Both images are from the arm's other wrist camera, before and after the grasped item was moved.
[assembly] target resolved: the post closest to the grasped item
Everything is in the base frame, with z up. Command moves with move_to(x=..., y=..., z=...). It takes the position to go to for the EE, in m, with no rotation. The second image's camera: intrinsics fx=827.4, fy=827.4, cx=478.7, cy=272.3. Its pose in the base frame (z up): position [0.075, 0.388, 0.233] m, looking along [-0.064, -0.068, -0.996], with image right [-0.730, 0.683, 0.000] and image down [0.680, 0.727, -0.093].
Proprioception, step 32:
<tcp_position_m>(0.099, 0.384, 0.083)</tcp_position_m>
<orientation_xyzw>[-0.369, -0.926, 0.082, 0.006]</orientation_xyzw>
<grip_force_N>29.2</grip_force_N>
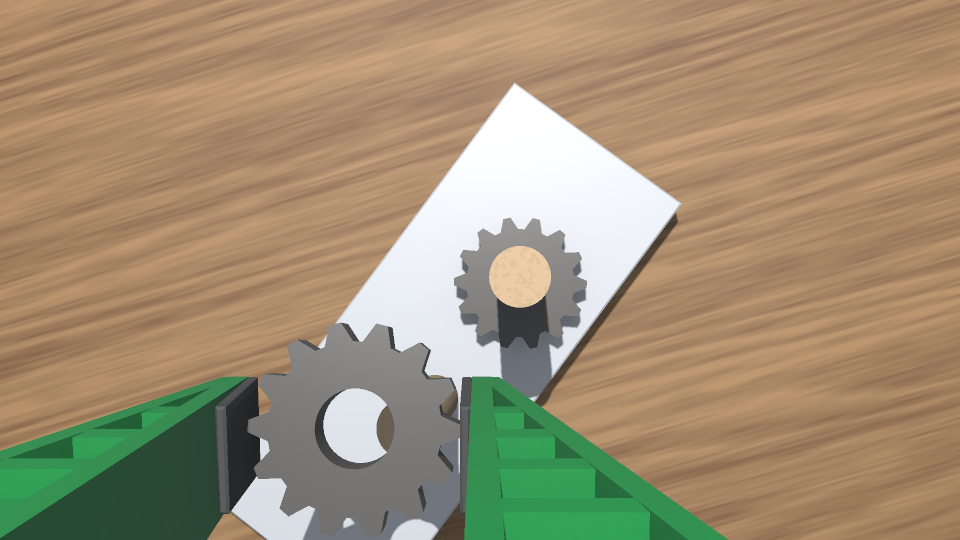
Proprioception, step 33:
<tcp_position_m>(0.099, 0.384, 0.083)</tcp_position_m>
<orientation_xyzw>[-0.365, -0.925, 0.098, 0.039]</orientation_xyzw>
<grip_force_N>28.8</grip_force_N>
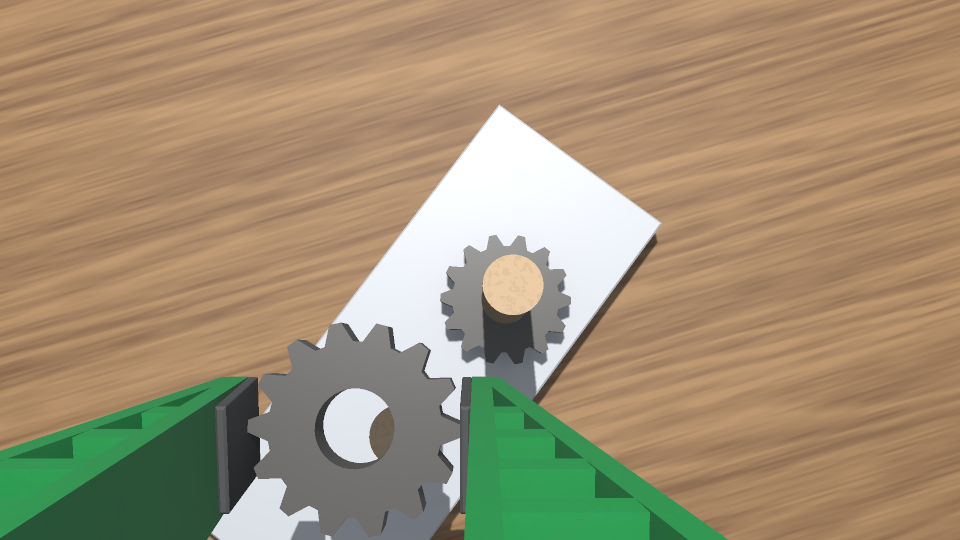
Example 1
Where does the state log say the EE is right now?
(0.099, 0.384, 0.083)

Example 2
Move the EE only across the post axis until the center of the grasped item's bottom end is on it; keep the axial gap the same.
move_to(x=0.099, y=0.391, z=0.083)
